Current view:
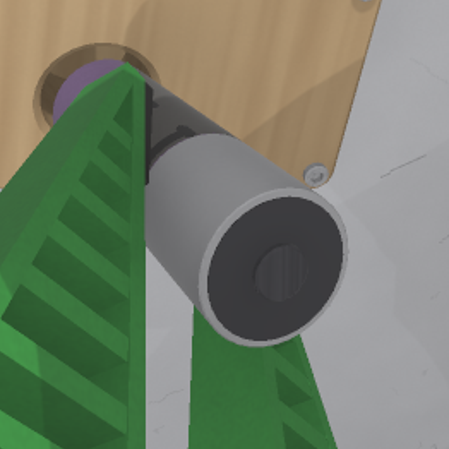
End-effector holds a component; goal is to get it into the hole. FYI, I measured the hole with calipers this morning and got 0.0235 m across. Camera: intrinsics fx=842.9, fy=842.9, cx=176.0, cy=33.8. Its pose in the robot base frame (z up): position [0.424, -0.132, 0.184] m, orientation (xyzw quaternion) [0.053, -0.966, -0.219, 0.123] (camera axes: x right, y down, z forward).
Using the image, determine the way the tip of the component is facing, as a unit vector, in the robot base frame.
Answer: [0.14, 0.25, -0.96]
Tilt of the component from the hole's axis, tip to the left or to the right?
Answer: Left
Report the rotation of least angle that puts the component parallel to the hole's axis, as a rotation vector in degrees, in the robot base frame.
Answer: [-15, 8, 0]
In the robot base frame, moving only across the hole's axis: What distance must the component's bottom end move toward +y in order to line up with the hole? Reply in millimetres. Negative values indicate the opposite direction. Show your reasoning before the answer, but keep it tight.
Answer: Move to the right ≈ -0.5 mm, along [-0.94, -0.34, 0.00]
Move away from the viewer ≈ 0.8 mm, along [-0.34, 0.94, 0.00]
y: -0.5 × -0.34 + 0.8 × 0.94 = 0.9 mm
So: 0.9
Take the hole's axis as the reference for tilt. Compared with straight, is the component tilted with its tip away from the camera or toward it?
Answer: It's tilted with its tip away from the camera.
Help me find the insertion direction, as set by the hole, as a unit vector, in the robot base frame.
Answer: [0.00, 0.00, -1.00]
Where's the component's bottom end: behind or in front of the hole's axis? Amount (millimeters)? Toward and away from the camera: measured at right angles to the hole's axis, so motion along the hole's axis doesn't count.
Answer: In front, 0.8 mm
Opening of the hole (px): [98, 101]
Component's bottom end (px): [104, 110]
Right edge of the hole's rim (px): [154, 85]
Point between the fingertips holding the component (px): [172, 140]
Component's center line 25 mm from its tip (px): [148, 151]
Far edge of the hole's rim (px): [111, 146]
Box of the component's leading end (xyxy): [52, 58, 153, 160]
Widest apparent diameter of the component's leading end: 107 px
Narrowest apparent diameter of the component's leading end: 96 px
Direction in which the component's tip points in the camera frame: [-0.38, -0.20, 0.90]
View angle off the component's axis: 24°
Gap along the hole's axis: 5.3 mm
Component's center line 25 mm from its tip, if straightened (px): [124, 185]
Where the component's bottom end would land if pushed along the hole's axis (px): [100, 96]
